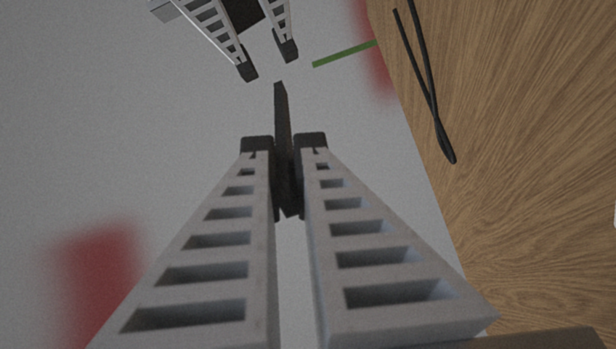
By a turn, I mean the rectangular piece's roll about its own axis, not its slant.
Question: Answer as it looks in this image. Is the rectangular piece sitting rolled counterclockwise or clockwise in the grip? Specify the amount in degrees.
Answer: Counterclockwise, 19°
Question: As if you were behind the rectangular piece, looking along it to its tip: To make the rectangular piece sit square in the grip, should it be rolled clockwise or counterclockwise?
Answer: Clockwise
